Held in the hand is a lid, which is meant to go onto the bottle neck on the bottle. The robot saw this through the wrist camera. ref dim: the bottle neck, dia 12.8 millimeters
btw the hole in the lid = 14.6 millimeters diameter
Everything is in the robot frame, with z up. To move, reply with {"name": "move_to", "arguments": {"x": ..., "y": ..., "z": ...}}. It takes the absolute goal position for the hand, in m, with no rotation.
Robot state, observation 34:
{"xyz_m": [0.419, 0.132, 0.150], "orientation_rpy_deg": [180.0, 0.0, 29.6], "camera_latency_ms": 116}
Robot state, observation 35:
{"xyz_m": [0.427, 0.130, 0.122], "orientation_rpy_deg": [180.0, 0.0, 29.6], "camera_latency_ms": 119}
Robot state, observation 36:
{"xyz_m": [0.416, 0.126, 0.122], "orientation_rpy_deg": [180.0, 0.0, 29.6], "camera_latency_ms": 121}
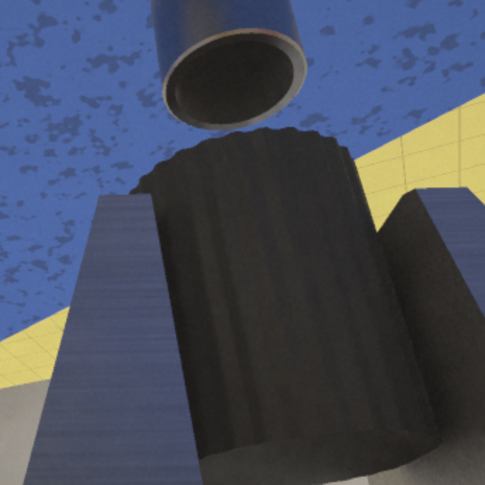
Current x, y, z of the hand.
[0.416, 0.126, 0.122]
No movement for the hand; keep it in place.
{"name": "move_to", "arguments": {"x": 0.416, "y": 0.126, "z": 0.122}}
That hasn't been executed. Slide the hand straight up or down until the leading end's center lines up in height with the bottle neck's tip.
{"name": "move_to", "arguments": {"x": 0.416, "y": 0.126, "z": 0.113}}
